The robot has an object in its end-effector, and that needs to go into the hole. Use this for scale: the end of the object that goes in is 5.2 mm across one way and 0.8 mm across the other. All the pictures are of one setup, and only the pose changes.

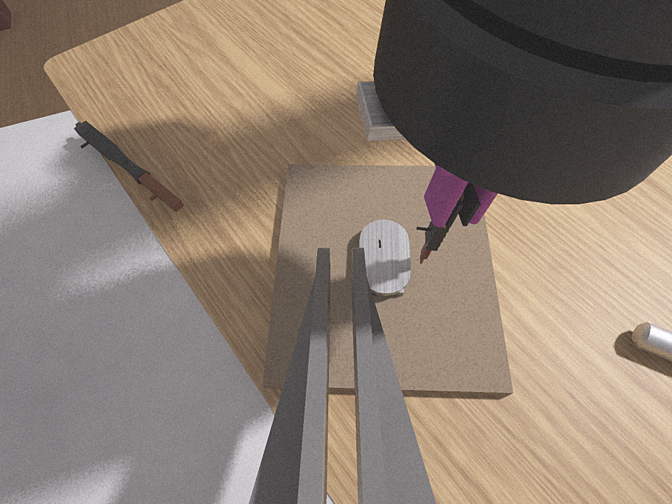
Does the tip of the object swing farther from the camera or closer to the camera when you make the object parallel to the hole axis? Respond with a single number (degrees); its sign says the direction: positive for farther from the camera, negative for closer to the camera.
+3.6
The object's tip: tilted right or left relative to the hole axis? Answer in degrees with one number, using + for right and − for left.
-6.0
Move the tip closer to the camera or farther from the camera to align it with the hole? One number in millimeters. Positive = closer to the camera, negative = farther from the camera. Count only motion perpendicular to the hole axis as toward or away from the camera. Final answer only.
-4.6
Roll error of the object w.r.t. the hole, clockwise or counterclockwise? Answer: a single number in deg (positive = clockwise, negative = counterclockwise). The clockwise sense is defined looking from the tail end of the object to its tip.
+2.9
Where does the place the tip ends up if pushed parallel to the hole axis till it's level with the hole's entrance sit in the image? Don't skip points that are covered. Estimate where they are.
(420, 260)

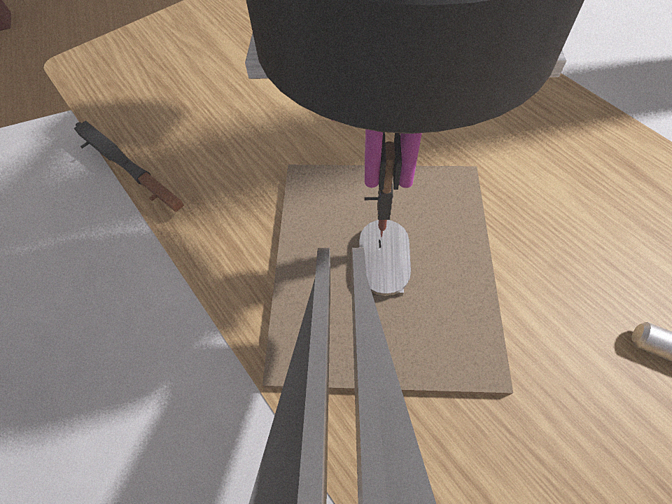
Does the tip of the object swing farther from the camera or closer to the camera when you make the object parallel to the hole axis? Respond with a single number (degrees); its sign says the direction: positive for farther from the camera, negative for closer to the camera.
+3.2
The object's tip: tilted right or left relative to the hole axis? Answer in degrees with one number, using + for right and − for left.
+0.7
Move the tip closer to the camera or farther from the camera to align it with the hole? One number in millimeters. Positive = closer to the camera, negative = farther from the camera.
+0.1
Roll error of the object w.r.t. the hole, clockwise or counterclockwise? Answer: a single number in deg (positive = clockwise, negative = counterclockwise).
-0.8
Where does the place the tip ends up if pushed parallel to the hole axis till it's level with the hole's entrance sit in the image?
(380, 243)
